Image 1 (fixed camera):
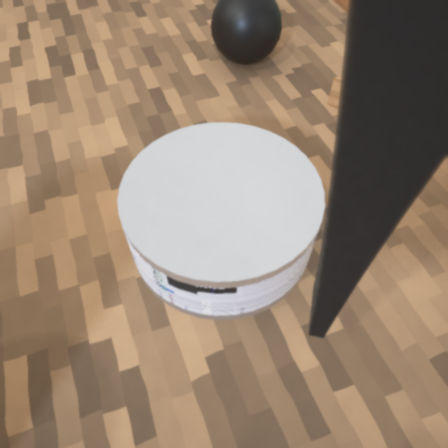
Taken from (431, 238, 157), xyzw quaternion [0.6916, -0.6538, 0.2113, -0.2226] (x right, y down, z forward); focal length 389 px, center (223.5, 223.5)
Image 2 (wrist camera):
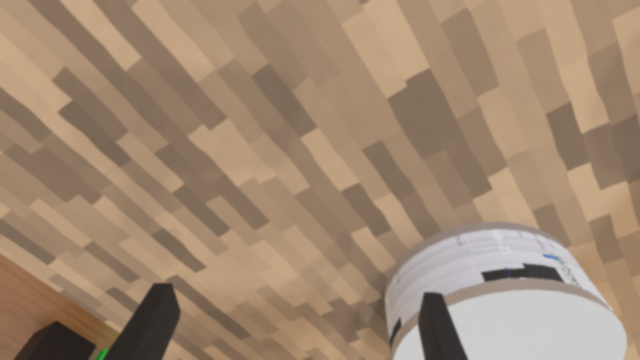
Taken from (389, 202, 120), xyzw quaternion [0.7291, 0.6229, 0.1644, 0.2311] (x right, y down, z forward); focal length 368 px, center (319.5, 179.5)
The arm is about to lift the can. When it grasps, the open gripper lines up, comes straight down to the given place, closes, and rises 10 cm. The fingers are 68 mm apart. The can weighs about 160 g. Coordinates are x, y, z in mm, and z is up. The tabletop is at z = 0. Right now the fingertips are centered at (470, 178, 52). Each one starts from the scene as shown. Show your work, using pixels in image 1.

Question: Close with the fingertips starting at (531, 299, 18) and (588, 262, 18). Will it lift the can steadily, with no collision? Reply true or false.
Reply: Open fingertips: (99, 219) and (193, 135)
Their height above the table: 18 mm
Way in: clear.
The fingers overlap it by 17 mm from their tips.
They meet a corner or a slope.
That's too steep for friction to hold.
Answer: false

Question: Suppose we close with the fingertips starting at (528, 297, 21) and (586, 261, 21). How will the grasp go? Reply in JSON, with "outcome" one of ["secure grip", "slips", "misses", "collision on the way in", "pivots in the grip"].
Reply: Open fingertips: (99, 218) and (196, 133)
Their height above the table: 21 mm
Way in: clear.
The fingers overlap it by 14 mm from their tips.
They meet a corner or a slope.
That's too steep for friction to hold.
Answer: {"outcome": "slips"}
